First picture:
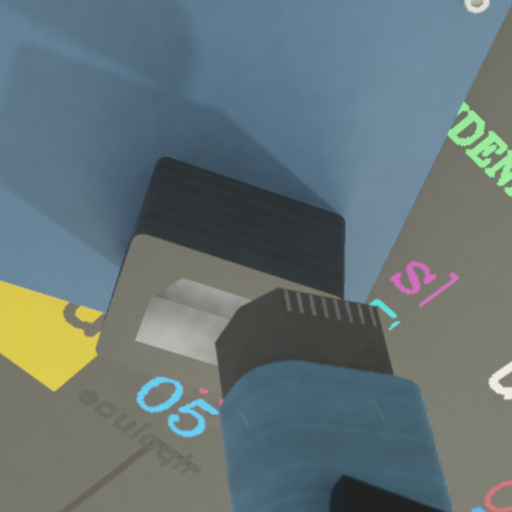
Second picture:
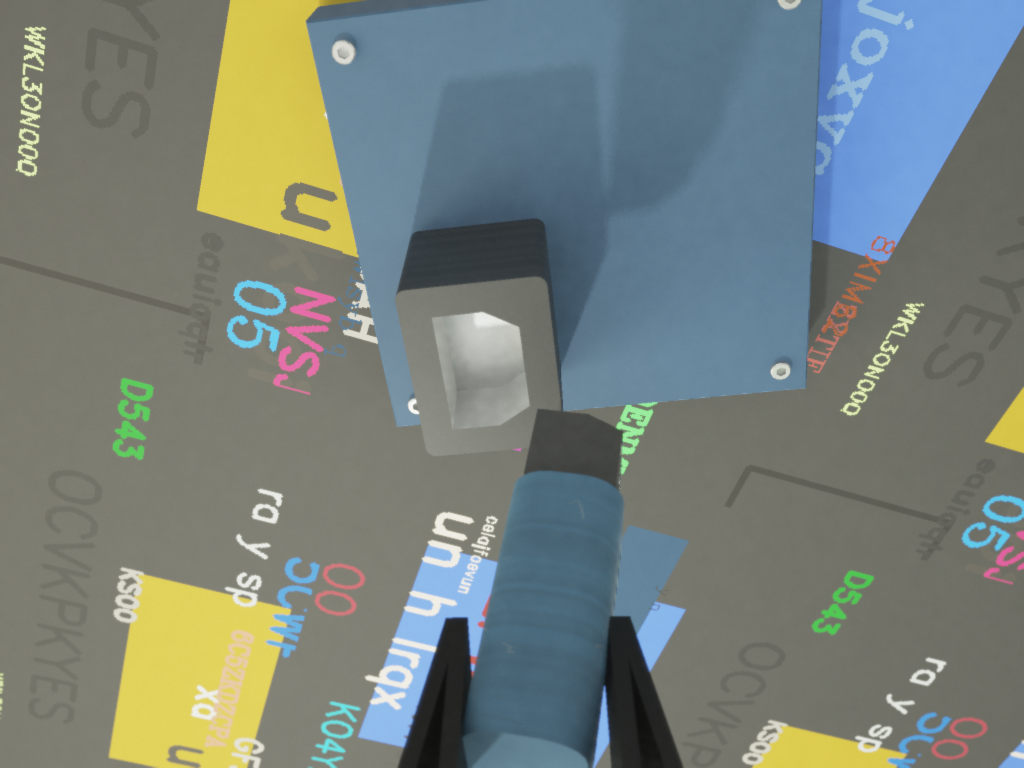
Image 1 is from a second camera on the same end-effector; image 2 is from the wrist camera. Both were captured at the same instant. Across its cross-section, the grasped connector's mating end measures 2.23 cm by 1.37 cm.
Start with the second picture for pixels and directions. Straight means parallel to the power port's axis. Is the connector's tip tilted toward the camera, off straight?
Yes.

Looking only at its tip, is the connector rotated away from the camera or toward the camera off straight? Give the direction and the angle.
Toward the camera, 18°

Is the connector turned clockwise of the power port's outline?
Yes.

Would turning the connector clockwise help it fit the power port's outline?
No.

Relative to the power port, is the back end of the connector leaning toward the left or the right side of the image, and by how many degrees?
Toward the left side, 10 degrees

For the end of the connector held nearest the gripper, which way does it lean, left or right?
left

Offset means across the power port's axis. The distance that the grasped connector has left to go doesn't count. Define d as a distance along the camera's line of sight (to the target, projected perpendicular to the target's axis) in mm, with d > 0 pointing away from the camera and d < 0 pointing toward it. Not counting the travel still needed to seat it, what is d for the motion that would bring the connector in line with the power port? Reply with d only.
-7.9
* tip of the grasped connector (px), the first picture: (305,324)
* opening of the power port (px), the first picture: (217,328)
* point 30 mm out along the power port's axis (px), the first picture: (195,461)
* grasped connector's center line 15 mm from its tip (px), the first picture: (323,414)
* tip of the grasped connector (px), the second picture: (580,454)
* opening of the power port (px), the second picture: (483,371)
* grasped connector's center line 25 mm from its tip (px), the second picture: (557,588)
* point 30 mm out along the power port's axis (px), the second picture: (475,477)
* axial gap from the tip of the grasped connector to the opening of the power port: 13.5 mm
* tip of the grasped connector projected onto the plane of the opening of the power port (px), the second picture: (577,408)
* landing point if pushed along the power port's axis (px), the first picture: (309,271)
